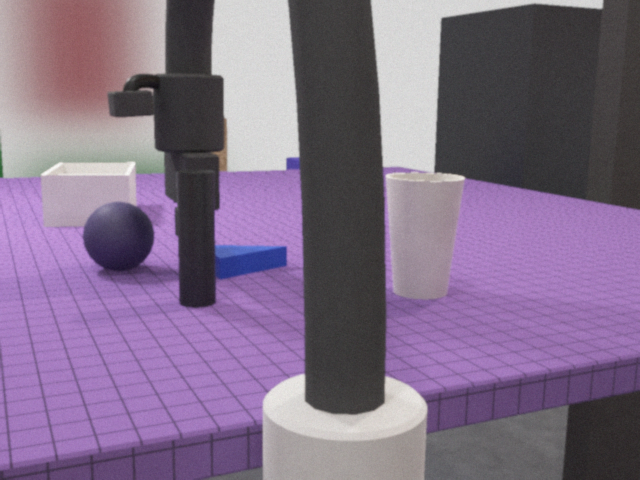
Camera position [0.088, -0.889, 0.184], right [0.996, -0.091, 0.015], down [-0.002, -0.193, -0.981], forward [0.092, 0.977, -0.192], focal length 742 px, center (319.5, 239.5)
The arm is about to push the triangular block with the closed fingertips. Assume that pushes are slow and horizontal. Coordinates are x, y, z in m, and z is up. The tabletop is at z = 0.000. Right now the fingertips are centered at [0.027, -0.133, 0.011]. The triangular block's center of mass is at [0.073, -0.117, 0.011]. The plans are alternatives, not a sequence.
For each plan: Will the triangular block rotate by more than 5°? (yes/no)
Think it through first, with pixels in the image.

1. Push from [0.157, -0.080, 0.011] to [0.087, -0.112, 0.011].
Center of mass: [236, 259]
Path: [312, 251] to [249, 258]
Looking along the push, its line passes 0.001 m left of the center of mass.
The fingertip meets that side 60° from head-on, so it slides along it, and the force ends up left of the center of mass.
That turns it clockwise.
Answer: yes

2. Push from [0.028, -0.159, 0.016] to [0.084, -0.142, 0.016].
Center of mass: [236, 259]
Path: [190, 264] to [246, 259]
Looking along the push, its line passes 0.026 m right of the center of mass.
Pushing on the right turns it counterclockwise.
Answer: yes

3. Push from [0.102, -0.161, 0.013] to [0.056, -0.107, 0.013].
Center of mass: [236, 259]
Path: [265, 266] to [220, 255]
Looking along the push, its line passes 0.006 m left of the center of mass.
Pushing on the left turns it clockwise.
Answer: yes

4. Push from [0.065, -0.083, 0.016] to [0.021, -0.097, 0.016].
Center of mass: [236, 259]
Path: [230, 248] to [188, 251]
Looking along the push, its line passes 0.035 m right of the center of mass.
Pushing on the right turns it counterclockwise.
Answer: yes

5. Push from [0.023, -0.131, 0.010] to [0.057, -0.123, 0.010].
Center of mass: [236, 259]
Path: [188, 264] to [221, 262]
Looking along the push, its line passes 0.003 m right of the center of mass.
That leaves almost no lever to turn it.
Answer: no
